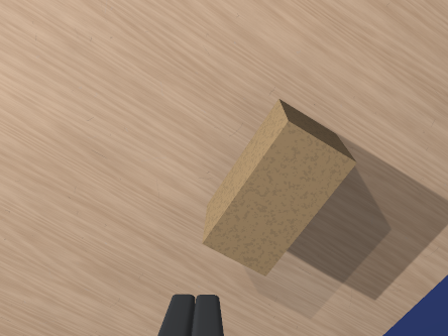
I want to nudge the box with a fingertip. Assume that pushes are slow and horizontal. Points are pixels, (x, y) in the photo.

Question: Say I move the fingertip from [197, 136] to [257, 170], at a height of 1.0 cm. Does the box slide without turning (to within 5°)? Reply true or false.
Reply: true
